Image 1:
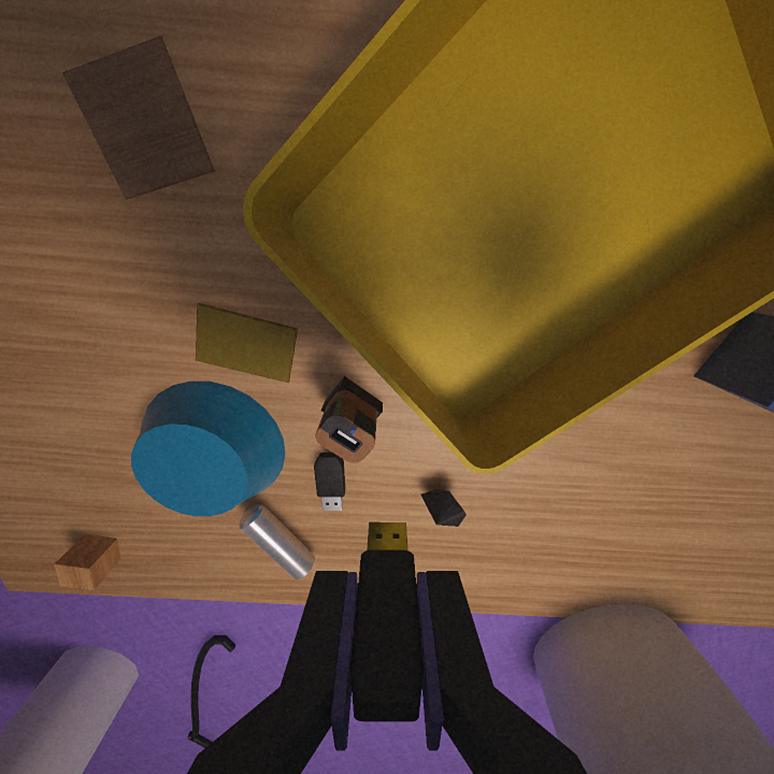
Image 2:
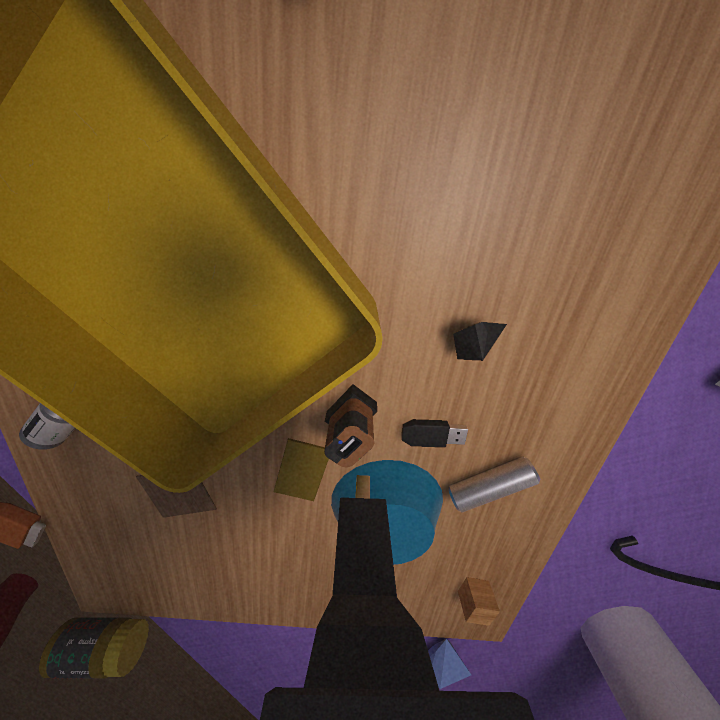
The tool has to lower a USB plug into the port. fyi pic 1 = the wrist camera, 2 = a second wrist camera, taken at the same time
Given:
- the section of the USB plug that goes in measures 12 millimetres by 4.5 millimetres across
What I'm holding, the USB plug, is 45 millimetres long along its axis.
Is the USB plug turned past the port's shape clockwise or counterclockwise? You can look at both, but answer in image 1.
counterclockwise

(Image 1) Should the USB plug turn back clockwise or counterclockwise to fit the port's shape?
clockwise

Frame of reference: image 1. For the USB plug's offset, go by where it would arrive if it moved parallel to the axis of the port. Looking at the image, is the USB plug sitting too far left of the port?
No

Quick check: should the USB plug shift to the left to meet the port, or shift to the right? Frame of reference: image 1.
It should shift to the left.

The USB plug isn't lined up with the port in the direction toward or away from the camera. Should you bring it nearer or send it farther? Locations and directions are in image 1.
Nearer

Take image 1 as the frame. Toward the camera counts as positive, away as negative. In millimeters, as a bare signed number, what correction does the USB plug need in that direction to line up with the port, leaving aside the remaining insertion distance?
4
